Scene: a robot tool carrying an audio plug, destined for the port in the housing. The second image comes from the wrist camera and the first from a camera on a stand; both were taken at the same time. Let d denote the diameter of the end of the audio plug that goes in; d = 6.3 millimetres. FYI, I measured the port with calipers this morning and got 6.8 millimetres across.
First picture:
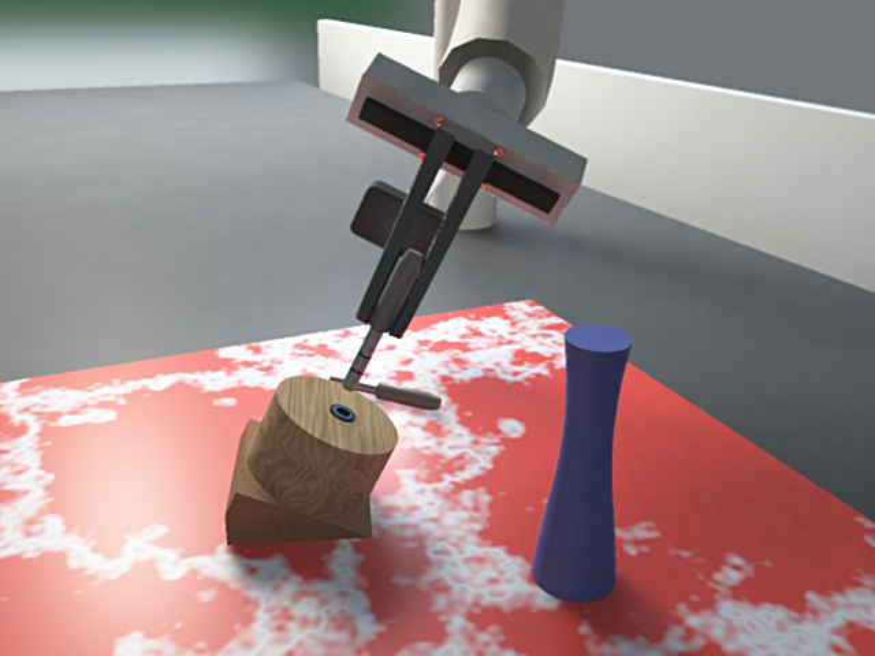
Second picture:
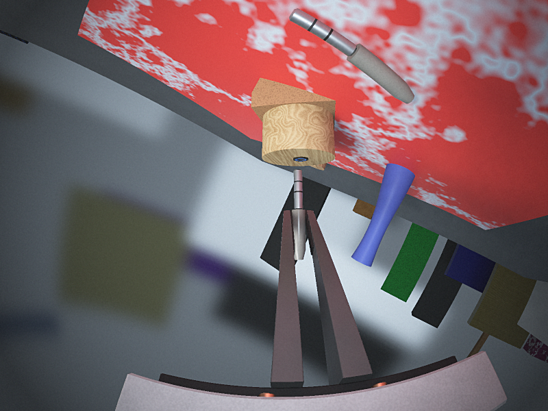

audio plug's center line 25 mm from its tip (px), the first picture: (373, 337)
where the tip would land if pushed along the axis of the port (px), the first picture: (339, 405)
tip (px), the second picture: (297, 169)
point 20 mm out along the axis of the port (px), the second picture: (301, 185)
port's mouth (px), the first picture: (343, 412)
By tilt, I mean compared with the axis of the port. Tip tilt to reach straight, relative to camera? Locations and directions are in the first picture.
5.9° away from the camera.
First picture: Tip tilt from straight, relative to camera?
5.9° toward the camera.
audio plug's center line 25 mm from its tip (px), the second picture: (298, 203)
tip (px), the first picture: (347, 389)
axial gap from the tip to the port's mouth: 8.6 mm
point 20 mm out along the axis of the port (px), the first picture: (363, 372)
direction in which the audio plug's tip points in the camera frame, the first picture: [-0.45, 0.87, 0.19]
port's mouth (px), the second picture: (300, 159)
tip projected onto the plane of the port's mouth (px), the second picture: (297, 158)
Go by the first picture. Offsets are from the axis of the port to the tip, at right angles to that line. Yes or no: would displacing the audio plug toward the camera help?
Yes
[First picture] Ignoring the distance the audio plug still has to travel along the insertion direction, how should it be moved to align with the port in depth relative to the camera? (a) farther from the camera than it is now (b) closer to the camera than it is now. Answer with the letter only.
b
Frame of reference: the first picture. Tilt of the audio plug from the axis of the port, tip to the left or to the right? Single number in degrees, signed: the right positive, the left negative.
-0.1
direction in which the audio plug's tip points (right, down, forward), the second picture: [0.00, -0.99, 0.14]
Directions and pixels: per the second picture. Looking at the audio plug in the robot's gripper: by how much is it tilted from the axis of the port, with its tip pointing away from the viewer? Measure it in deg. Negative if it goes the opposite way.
5.9
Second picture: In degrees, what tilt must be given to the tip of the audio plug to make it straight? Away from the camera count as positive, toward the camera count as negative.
-5.9°
